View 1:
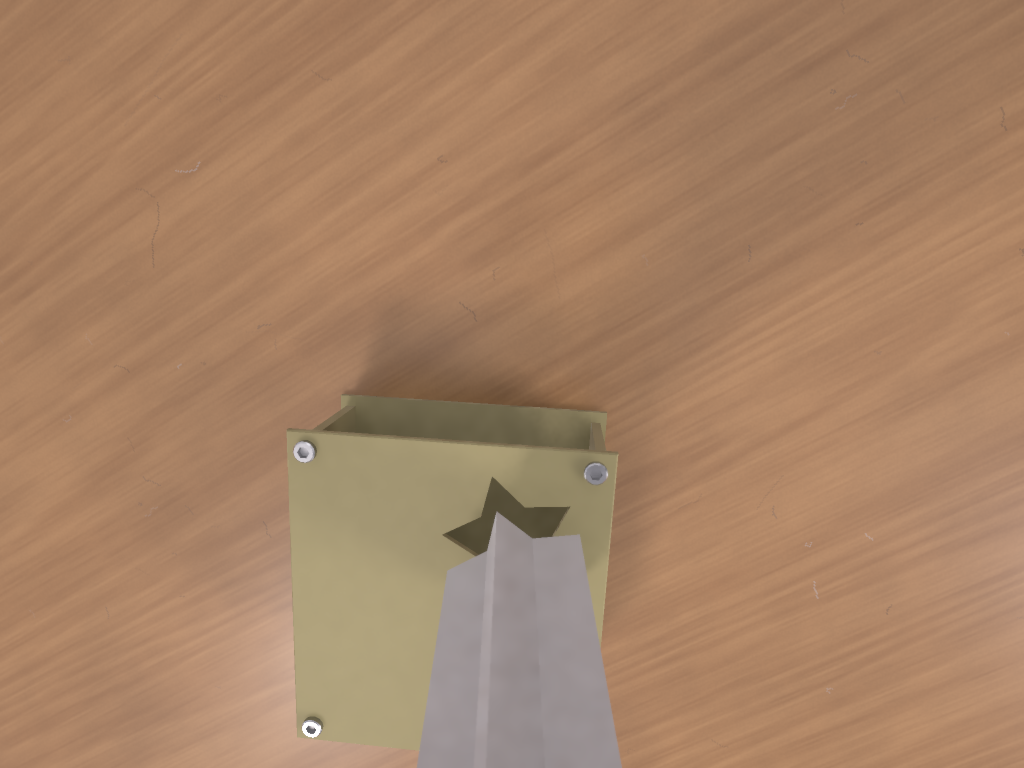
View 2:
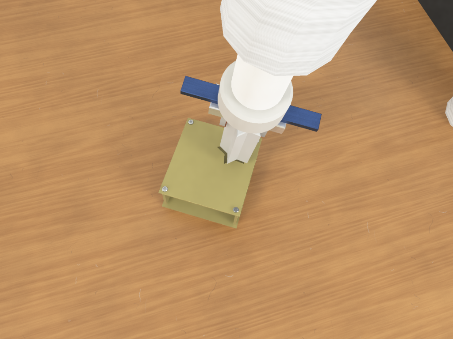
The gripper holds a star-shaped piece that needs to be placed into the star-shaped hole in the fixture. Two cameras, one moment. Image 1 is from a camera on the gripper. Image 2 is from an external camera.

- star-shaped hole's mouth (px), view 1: (510, 540)
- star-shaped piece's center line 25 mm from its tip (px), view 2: (238, 143)
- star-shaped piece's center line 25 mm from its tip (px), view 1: (520, 639)

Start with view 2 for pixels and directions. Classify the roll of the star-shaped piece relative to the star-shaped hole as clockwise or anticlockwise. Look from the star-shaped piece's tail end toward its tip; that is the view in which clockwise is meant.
anticlockwise
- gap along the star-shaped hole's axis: 9.1 mm
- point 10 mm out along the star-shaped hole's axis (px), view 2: (234, 147)
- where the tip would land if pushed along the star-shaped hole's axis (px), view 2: (235, 154)
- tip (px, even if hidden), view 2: (236, 150)
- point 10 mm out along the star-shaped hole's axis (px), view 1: (507, 558)

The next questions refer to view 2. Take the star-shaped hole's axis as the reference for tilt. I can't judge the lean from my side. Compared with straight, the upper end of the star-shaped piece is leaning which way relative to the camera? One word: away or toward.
toward

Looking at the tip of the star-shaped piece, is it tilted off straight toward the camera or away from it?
Away

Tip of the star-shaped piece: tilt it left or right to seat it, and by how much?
Right by 4°

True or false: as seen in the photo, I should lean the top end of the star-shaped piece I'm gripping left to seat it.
True
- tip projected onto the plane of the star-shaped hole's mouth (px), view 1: (521, 551)
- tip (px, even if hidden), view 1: (519, 568)

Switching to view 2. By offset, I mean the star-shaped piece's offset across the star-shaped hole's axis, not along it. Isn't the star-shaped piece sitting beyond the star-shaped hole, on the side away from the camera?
No

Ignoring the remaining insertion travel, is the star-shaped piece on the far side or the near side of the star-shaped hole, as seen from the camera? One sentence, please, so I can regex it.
It is on the near side.
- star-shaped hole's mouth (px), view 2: (233, 151)

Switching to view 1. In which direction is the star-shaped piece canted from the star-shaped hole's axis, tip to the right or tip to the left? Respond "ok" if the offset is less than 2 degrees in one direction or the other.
left

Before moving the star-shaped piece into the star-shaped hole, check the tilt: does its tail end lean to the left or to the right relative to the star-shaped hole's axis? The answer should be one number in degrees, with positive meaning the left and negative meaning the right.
-6
